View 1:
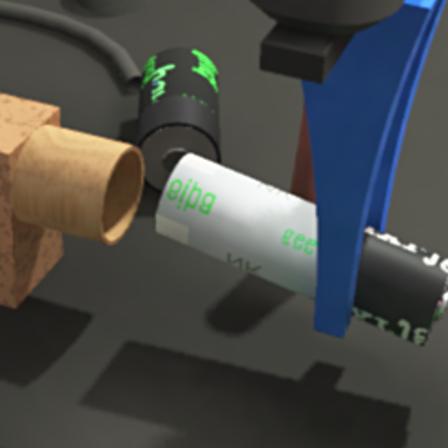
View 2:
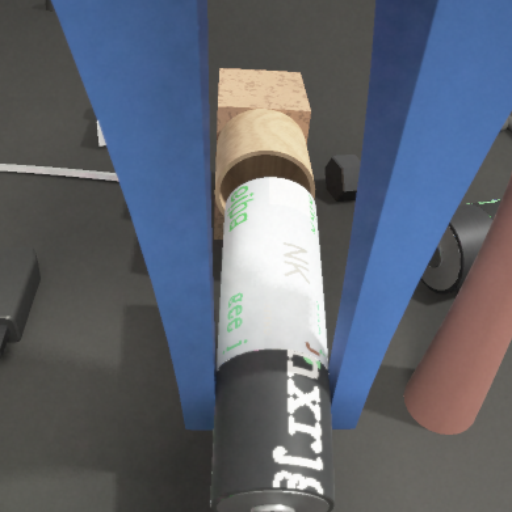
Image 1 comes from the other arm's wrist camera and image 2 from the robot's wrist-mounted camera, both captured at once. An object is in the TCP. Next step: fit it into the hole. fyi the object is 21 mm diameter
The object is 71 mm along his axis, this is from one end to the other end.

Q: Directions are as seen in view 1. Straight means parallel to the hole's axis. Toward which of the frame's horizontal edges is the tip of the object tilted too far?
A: Toward the top edge
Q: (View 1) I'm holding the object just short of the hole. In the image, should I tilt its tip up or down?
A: Down
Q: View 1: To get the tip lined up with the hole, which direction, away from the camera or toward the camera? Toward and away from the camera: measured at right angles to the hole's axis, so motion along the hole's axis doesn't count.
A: away
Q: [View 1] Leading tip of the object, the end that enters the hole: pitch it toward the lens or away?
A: Away
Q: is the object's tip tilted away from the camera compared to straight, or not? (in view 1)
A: no
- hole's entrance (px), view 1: x=122, y=195
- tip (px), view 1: x=173, y=193
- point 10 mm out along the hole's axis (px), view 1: x=158, y=204
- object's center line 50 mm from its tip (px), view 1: x=360, y=271
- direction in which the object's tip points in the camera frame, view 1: [-0.91, -0.34, 0.25]
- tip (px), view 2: x=270, y=210
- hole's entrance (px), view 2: x=265, y=193
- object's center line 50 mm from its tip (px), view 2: x=272, y=403
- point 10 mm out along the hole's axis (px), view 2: x=267, y=215
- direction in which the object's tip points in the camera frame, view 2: [0.03, -0.88, 0.48]
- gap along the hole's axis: 13.9 mm
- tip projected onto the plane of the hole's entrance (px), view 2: x=267, y=179
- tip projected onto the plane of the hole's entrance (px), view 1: x=123, y=180
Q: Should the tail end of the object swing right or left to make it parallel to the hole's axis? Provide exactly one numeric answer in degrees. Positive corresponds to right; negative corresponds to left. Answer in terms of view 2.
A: 3
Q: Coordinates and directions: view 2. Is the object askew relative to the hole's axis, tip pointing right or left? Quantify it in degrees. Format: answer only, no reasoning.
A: right, 3 degrees
